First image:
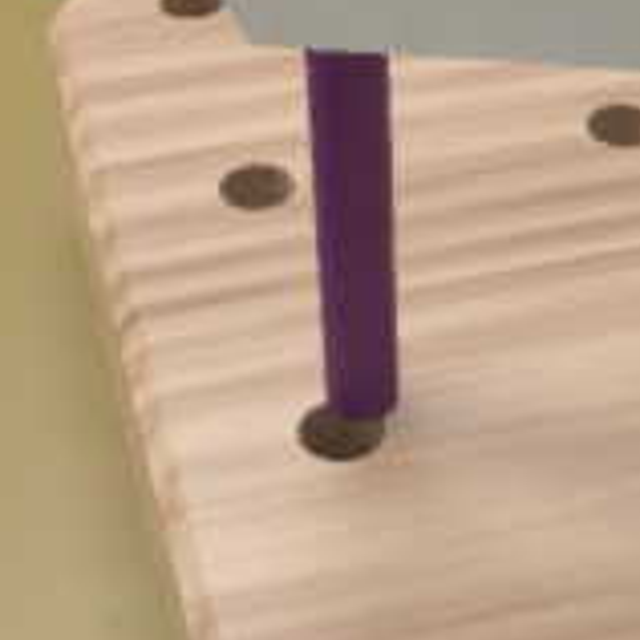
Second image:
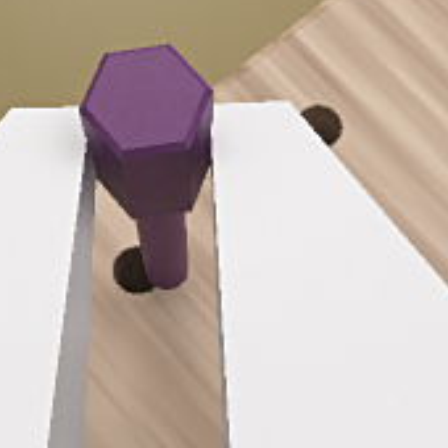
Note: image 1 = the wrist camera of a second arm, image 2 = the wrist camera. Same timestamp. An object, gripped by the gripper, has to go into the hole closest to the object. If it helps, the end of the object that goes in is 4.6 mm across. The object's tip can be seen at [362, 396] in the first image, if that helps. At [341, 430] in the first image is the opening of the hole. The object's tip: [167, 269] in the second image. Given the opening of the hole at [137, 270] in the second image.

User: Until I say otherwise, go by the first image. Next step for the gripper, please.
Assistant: Move the object 1.4 mm to the left and 2.8 mm toward the viewer. Then push it straight in.
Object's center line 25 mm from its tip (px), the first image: [347, 62]
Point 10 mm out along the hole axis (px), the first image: [334, 306]
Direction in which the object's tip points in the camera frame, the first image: [0.04, 0.69, 0.72]
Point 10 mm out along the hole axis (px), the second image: [131, 244]
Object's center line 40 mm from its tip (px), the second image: [149, 131]
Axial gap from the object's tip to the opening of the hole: 0.2 mm
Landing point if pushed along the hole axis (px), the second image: [167, 269]
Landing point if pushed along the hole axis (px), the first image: [362, 398]
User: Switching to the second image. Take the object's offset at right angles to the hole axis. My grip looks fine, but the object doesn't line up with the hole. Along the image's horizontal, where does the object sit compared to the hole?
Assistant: To the right of it.
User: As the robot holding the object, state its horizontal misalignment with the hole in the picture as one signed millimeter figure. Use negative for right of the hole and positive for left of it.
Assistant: -3.1 mm
